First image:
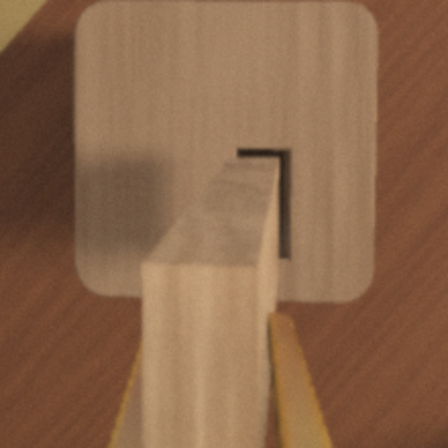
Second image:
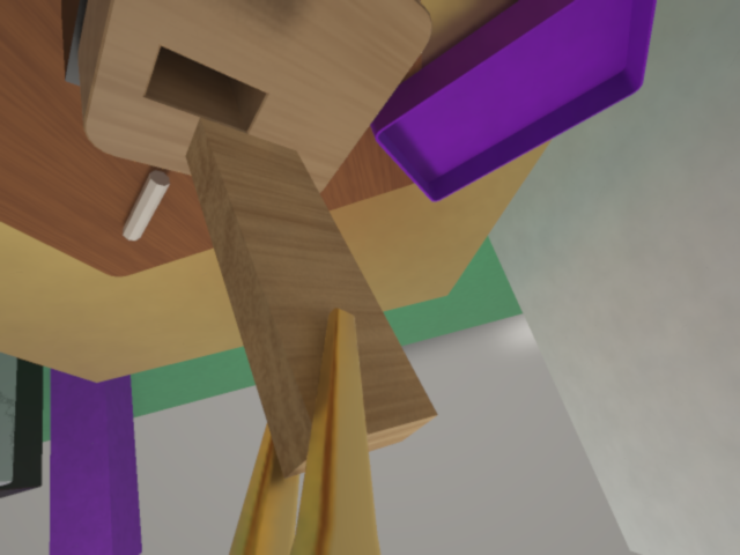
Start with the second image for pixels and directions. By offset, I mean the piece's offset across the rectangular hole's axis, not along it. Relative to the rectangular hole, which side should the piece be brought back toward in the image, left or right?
Left
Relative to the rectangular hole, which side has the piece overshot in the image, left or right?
Right
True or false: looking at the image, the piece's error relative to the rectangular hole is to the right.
True
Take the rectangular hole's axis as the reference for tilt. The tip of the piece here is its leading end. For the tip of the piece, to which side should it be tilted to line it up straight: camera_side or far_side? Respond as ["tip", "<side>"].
["tip", "camera_side"]
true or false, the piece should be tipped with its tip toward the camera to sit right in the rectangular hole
true
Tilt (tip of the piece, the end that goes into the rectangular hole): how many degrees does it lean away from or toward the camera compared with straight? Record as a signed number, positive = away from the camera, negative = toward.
3°
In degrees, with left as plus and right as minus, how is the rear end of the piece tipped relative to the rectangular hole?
-2°
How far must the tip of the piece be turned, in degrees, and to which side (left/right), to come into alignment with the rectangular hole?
2 degrees, right
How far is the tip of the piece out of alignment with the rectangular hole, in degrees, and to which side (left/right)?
2 degrees, left
